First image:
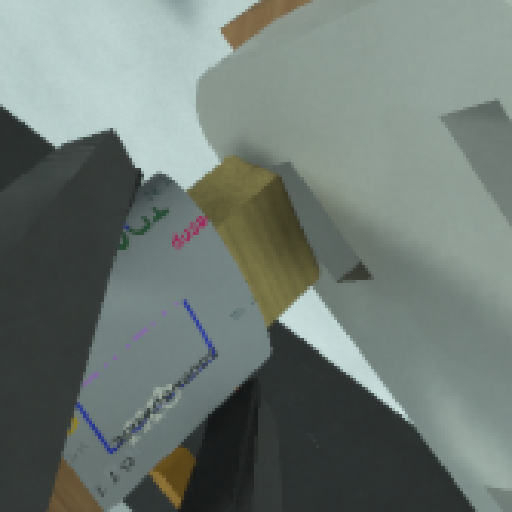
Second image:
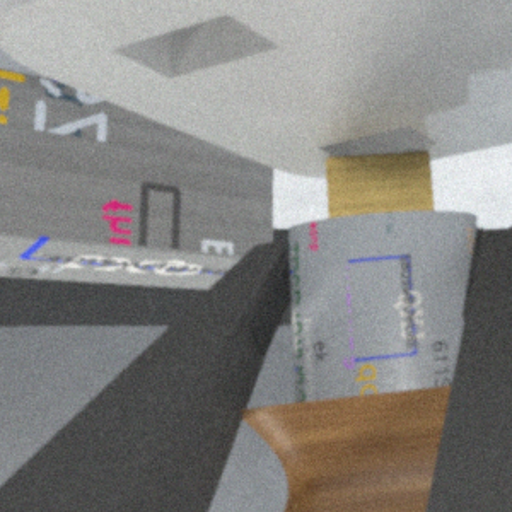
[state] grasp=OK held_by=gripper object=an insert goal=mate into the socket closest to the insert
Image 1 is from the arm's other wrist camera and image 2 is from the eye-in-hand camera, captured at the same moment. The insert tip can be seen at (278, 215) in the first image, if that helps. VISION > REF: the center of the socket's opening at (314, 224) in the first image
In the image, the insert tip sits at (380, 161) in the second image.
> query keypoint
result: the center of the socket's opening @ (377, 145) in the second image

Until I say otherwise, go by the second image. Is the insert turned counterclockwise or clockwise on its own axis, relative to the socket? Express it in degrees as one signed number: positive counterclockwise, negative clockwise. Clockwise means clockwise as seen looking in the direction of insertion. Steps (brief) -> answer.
Across its tip, its midline runs from (331, 164) to (427, 158)
Matched to the socket, that would run from (340, 171) to (421, 151)
So it's rolled about 29° clockwise
So: -29
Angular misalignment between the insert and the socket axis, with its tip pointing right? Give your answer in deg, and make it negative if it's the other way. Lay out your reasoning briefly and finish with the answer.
Tip at (380, 161)
50 mm back along its center line: (399, 434)
If it were straight, that would be at (388, 435)
The difference has a component of 11.1 px right
At about 5.94 px/mm, that's 11.1 / 5.94 = 1.9 mm
Its back end leans asin(1.9 / 50) = 2° that way, so its tip points left
So: -2
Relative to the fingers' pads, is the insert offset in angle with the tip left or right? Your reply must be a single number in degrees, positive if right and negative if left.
-4
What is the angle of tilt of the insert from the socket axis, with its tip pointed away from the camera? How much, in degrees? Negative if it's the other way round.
-1
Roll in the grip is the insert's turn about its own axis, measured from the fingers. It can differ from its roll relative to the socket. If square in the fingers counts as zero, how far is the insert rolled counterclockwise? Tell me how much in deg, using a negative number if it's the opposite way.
-11
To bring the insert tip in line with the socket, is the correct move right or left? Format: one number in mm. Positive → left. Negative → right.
0.3
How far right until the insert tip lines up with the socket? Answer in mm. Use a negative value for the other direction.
-0.3
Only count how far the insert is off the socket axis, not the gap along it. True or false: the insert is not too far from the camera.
False
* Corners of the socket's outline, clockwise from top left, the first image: (255, 170), (289, 160), (374, 279), (336, 283)
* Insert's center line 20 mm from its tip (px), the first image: (168, 313)
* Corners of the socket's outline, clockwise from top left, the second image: (317, 147), (409, 126), (437, 143), (349, 163)
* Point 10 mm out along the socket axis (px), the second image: (379, 198)
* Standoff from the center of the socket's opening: 1.0 mm
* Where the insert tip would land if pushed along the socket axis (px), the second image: (379, 156)
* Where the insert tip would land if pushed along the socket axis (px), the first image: (283, 211)
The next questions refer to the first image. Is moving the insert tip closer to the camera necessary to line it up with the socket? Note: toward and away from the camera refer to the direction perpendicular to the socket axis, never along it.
Yes
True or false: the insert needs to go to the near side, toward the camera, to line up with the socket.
True
